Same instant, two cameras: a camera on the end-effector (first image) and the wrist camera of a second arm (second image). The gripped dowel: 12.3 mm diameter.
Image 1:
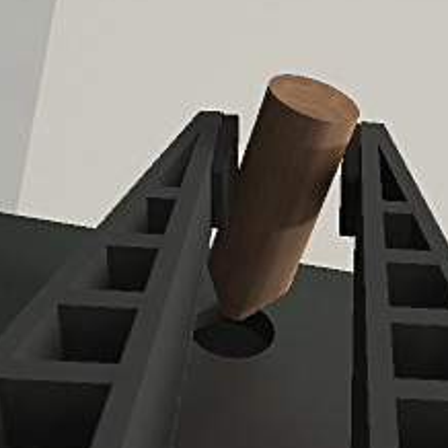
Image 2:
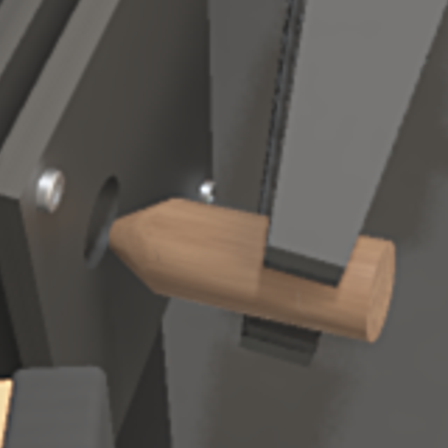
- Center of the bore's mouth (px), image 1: [232, 328]
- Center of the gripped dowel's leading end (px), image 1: [234, 310]
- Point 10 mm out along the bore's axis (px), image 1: [242, 273]
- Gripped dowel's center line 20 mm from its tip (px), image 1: [276, 197]
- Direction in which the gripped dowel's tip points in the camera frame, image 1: [-0.36, 0.83, 0.43]
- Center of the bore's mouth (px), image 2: [102, 222]
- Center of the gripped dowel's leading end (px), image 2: [115, 234]
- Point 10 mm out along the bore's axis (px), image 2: [175, 240]
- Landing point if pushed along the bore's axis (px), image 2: [99, 230]
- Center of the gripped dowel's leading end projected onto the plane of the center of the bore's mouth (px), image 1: [231, 322]

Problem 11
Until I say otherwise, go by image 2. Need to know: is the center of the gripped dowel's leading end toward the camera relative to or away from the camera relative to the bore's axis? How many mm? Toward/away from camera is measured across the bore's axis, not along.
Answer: 1 mm toward

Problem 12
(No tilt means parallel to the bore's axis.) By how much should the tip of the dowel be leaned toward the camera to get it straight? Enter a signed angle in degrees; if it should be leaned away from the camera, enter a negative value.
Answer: 8°

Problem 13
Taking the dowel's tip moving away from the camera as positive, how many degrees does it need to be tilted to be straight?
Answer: -8°

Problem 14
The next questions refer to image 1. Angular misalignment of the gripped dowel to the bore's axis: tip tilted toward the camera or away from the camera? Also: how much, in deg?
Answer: 3° toward

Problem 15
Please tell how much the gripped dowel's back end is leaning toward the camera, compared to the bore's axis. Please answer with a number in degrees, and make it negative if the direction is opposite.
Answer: -3
